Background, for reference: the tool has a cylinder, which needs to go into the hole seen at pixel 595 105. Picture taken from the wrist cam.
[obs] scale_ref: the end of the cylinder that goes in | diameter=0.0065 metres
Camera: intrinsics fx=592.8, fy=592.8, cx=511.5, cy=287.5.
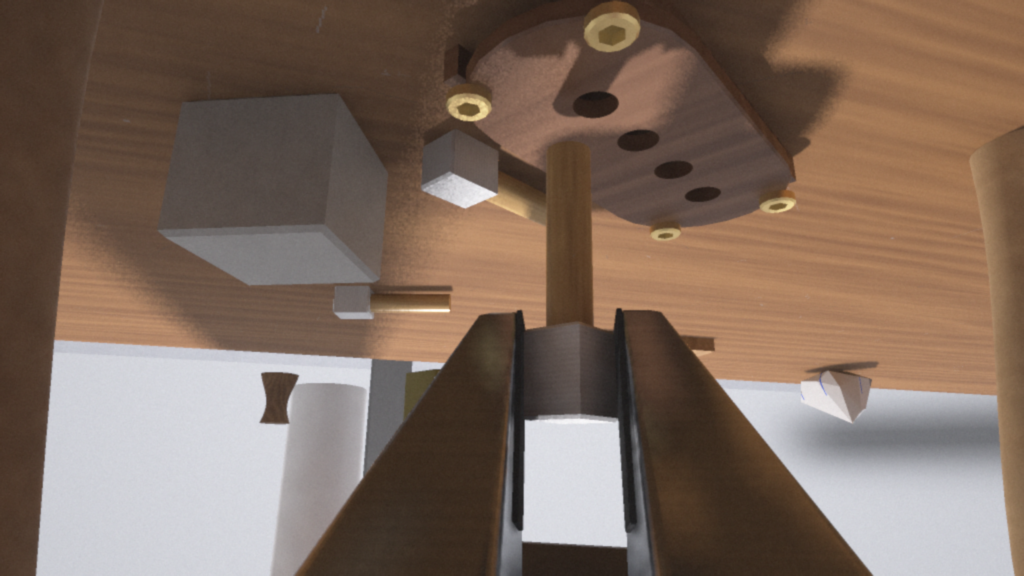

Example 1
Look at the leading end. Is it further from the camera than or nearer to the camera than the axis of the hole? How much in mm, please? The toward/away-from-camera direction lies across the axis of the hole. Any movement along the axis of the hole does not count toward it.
2.5 mm further
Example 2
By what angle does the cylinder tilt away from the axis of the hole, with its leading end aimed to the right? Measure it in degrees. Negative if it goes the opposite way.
+1
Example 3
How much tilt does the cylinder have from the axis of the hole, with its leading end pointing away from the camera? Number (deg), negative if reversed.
-1
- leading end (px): (568, 152)
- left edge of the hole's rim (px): (572, 106)
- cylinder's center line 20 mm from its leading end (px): (569, 280)
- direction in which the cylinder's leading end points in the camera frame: [0.02, -0.96, 0.28]
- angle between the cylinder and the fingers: 13°
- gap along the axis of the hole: 6.1 mm
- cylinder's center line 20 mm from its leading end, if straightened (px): (571, 279)
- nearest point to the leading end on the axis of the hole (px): (597, 141)
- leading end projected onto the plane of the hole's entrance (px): (567, 116)
